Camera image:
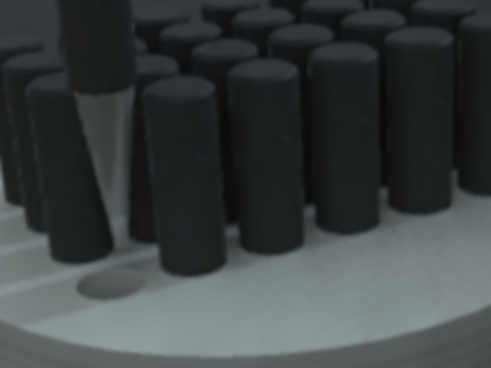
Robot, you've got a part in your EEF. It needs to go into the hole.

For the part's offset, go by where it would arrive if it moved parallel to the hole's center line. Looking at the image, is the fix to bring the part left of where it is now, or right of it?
The fix is to bring it left.
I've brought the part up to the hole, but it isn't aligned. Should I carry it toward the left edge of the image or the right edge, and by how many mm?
The left edge, 3.1 mm
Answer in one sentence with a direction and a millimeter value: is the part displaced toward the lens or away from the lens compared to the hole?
It is displaced 5.0 mm away from the lens.
